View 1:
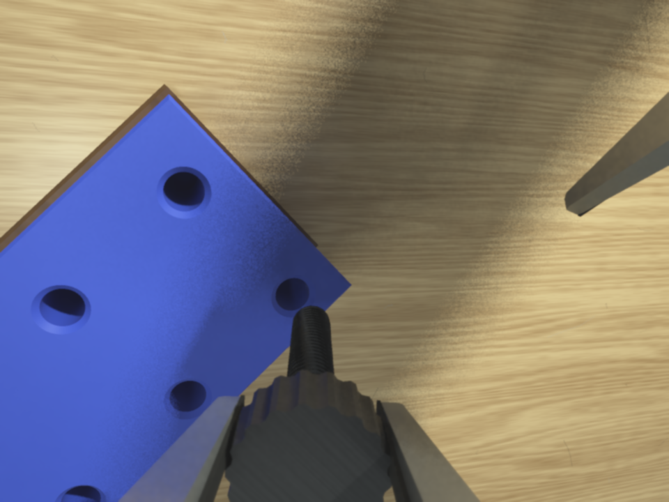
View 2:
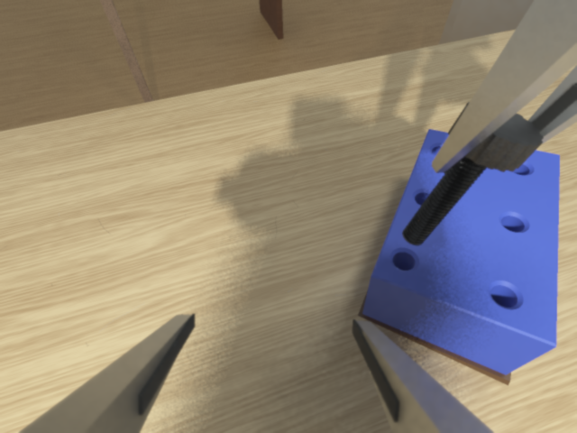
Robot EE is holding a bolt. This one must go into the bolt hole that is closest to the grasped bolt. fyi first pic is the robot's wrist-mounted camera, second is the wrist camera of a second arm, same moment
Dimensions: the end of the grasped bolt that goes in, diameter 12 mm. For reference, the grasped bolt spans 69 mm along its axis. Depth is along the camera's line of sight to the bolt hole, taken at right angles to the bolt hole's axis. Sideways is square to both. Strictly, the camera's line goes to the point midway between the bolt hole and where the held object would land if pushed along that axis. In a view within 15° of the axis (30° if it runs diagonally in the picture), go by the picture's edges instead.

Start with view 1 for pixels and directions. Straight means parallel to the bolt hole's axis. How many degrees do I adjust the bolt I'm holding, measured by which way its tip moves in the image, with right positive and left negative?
-17°
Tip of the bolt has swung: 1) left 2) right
2
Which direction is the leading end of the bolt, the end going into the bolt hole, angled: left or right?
right
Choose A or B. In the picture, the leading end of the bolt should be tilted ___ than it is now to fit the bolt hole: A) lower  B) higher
B
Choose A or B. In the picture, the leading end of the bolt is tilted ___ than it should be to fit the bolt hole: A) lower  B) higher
A
